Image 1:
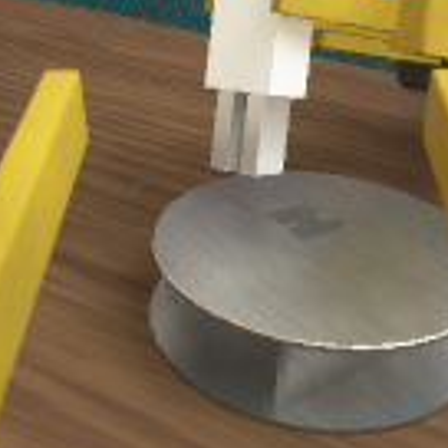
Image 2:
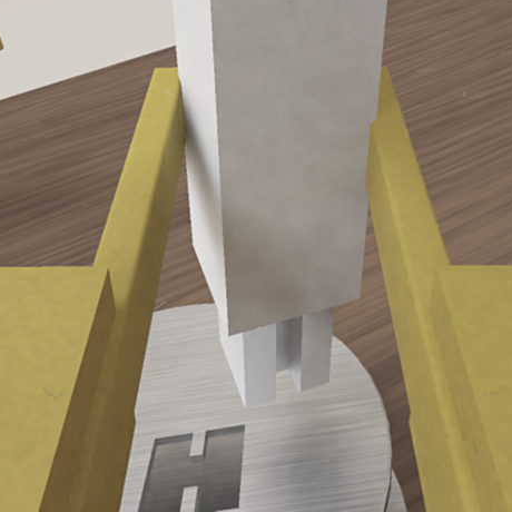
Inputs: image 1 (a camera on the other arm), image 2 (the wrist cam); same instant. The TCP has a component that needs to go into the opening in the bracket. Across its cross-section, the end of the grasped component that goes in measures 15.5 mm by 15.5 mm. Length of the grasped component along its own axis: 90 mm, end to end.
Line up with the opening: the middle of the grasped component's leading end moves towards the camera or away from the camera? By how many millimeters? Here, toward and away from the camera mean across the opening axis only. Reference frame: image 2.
towards, 5.3 mm

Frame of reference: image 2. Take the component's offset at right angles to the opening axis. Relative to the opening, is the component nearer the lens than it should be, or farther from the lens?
Farther

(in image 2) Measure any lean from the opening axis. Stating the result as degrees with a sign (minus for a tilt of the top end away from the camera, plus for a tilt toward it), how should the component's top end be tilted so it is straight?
-15°

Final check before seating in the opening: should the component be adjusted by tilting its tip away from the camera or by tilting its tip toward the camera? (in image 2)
It should be adjusted by tilting its tip 15° toward the camera.

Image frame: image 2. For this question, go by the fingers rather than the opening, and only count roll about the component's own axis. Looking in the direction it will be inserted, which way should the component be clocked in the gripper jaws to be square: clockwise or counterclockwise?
Clockwise

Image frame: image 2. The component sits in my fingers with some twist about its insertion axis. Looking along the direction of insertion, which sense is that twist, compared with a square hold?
Counterclockwise

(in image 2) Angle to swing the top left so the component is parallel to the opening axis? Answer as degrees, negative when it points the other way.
+8

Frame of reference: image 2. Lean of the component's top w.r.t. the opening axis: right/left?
right

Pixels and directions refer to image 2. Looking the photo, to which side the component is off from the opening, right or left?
Right

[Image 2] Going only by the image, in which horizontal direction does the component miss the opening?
Rightward

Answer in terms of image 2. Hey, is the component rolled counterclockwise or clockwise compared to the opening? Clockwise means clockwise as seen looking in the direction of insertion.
counterclockwise
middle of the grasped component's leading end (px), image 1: (246, 170)
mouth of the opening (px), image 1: (306, 220)
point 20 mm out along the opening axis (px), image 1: (314, 157)
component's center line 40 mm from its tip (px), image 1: (262, 34)
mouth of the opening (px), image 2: (193, 470)
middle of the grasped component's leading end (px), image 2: (272, 362)
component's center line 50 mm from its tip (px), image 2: (271, 134)
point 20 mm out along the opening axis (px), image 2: (162, 380)
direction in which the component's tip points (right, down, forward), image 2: [0.01, 0.85, 0.52]
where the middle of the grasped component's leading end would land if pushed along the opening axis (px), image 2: (285, 411)
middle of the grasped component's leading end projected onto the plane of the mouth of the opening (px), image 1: (243, 205)
